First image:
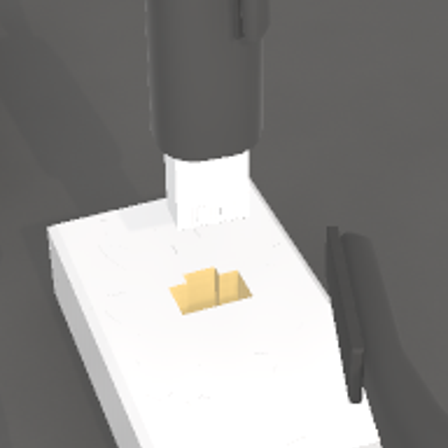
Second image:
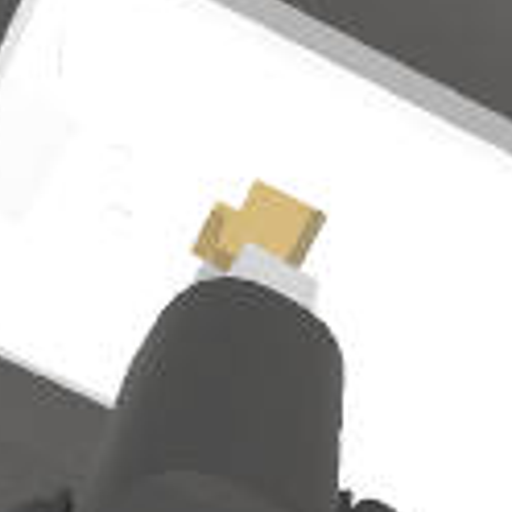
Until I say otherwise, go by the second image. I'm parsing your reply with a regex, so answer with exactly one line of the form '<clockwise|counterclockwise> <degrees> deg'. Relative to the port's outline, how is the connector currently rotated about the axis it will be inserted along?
clockwise 4 deg
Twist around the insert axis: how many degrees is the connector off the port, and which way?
4°, clockwise
